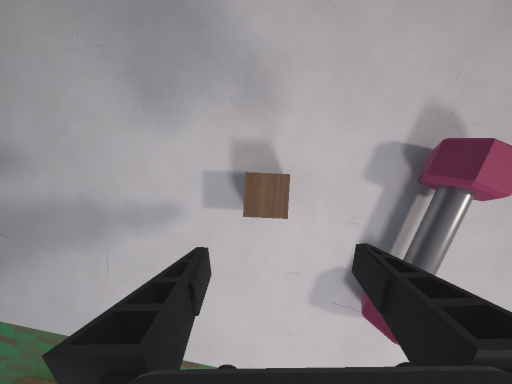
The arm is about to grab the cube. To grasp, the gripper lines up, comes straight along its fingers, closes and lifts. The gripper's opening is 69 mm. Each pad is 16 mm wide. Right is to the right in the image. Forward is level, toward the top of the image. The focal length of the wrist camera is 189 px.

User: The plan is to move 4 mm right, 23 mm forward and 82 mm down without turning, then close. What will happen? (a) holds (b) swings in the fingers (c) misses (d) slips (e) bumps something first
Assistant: a

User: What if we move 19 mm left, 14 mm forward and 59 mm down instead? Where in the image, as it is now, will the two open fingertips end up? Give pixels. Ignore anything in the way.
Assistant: [205, 212] and [292, 210]

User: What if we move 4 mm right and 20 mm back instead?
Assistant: [218, 300] and [359, 298]

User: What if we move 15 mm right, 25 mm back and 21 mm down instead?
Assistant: [244, 286] and [359, 284]

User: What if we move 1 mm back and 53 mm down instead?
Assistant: [227, 233] and [318, 231]

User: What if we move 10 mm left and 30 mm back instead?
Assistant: [190, 320] and [331, 317]

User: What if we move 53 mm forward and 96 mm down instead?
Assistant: [234, 166] and [305, 164]

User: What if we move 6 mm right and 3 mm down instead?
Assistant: [223, 258] and [361, 255]

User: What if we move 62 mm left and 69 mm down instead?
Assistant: [158, 226] and [239, 224]
